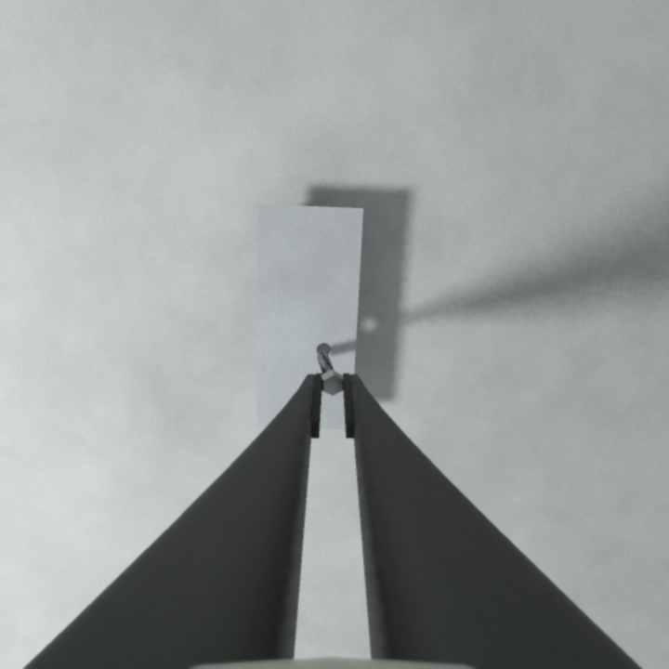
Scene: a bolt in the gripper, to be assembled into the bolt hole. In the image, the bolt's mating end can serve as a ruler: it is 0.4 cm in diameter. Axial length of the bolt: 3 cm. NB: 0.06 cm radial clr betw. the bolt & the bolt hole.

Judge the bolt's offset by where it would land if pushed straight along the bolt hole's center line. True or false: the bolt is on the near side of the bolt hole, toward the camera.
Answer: False
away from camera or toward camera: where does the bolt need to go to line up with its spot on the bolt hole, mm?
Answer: toward camera, 1.2 mm
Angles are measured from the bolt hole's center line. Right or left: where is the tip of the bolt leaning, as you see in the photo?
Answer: left
